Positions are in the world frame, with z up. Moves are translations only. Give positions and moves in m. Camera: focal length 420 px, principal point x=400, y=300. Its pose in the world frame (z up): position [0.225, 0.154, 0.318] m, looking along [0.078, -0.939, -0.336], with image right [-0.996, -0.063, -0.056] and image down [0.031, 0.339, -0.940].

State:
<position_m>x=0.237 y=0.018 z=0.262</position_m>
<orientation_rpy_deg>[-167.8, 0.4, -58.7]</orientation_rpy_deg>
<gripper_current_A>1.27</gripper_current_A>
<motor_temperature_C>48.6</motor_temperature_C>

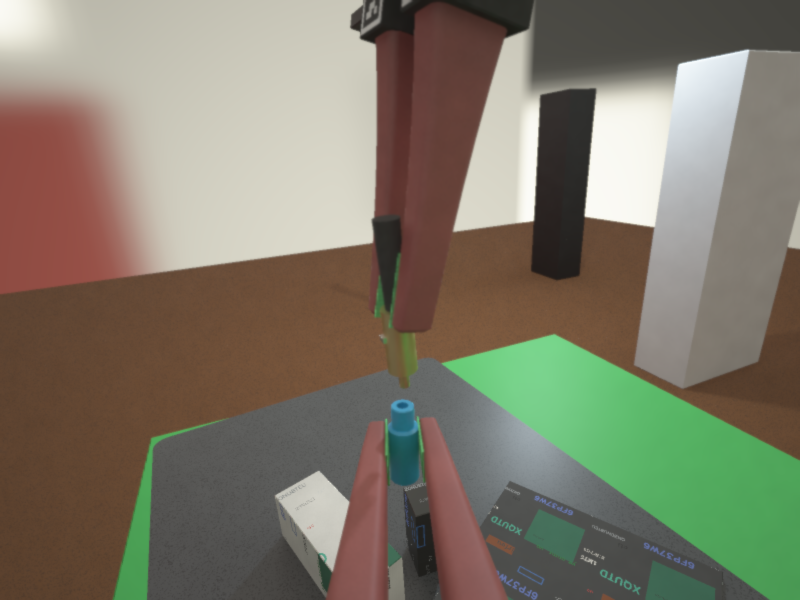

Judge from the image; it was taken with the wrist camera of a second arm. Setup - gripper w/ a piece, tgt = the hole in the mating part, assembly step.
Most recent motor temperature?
48.6 C
